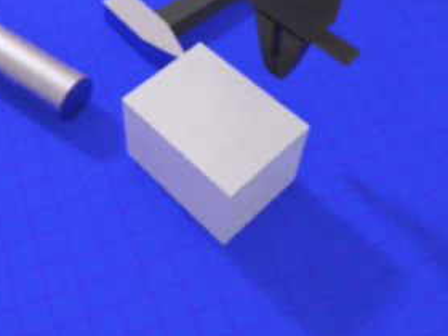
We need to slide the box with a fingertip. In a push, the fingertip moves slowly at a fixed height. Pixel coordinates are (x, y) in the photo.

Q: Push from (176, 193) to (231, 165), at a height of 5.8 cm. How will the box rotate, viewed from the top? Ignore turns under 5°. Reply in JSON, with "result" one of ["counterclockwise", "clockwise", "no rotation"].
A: {"result": "counterclockwise"}
